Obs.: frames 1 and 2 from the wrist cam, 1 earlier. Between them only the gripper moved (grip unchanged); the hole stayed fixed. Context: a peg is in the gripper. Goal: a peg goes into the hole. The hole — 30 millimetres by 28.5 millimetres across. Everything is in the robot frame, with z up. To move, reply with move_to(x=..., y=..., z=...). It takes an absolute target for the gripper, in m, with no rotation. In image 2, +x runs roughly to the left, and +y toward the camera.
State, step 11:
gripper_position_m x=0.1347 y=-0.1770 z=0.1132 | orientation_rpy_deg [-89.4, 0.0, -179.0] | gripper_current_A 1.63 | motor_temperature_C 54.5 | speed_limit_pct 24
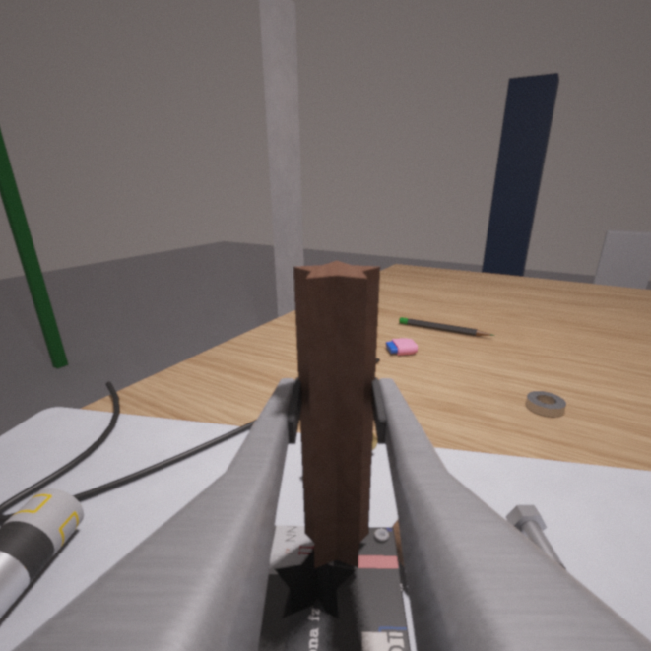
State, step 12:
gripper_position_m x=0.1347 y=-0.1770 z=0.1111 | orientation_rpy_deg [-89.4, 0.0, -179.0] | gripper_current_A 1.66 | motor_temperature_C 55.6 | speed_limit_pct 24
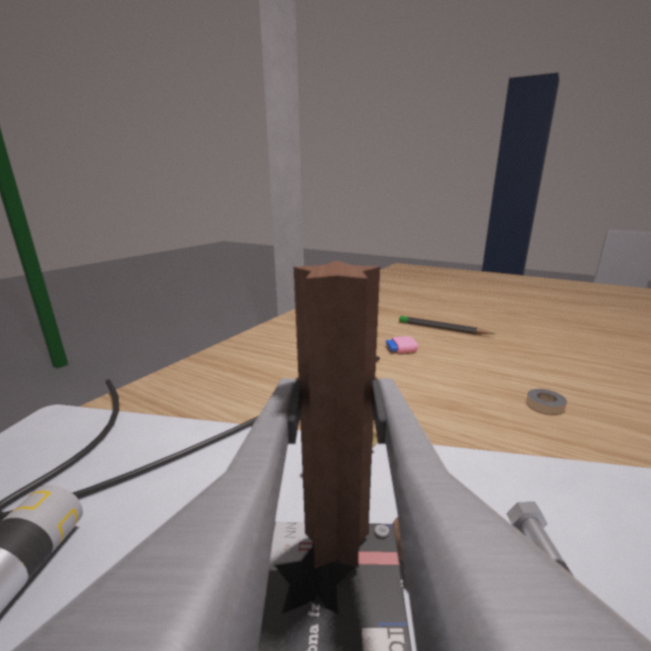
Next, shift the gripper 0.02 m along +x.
move_to(x=0.1547, y=-0.1770, z=0.1111)

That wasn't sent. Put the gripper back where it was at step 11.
move_to(x=0.1347, y=-0.1770, z=0.1132)

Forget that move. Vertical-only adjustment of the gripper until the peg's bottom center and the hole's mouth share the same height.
move_to(x=0.1347, y=-0.1770, z=0.1090)
